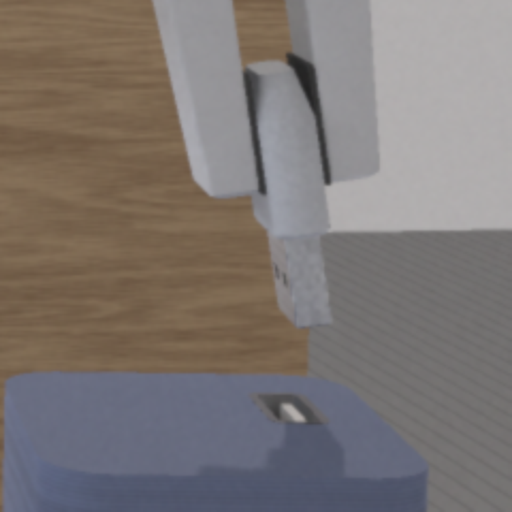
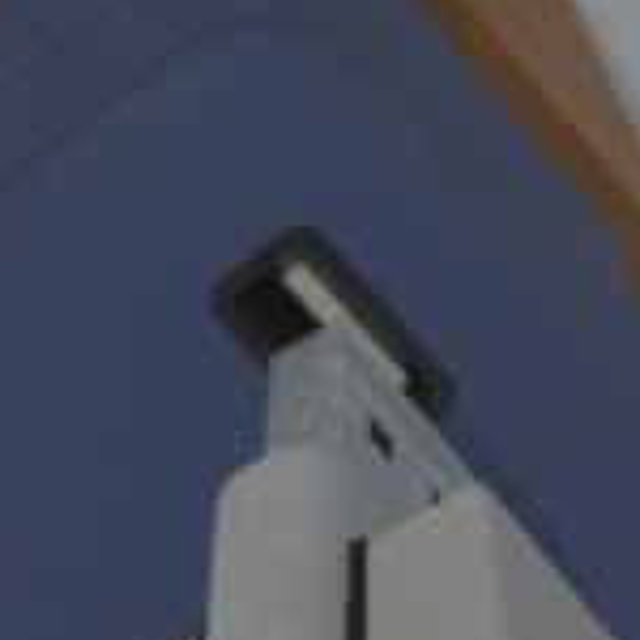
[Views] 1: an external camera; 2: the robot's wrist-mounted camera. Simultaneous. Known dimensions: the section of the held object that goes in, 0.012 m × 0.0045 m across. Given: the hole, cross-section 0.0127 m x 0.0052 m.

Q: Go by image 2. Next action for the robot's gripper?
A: Swing the held object's rear end 8.6 degrees to the right and 4.1 degrees toward the viewer, pivoting on its leading end. Twist it 2.3 degrees anticlockwise, as seen from its rear end. Move the held object 1 mm to the left and 3 mm away from the viewer. Then push it straight in.
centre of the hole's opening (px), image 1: (288, 408)
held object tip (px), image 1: (305, 316)
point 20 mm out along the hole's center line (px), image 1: (292, 253)
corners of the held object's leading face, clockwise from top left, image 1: (278, 308), (313, 303), (333, 324), (296, 329)
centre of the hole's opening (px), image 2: (334, 348)
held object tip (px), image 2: (372, 417)
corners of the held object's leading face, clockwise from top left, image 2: (267, 357), (341, 314), (476, 477), (403, 518)
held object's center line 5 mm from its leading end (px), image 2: (372, 486)
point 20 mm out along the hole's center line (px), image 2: (385, 581)
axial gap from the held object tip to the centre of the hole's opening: 11 mm
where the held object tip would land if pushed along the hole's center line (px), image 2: (344, 295)
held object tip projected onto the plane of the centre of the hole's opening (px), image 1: (302, 403)
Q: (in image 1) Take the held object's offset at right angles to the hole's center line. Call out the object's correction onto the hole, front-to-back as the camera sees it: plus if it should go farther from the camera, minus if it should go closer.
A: -3 mm
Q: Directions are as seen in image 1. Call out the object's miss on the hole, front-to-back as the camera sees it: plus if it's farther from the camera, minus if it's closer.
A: +3 mm
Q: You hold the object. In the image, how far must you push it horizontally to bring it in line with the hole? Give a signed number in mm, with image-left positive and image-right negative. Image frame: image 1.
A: +2 mm
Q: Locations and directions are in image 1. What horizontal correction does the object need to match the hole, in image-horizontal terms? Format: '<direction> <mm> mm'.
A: left 2 mm
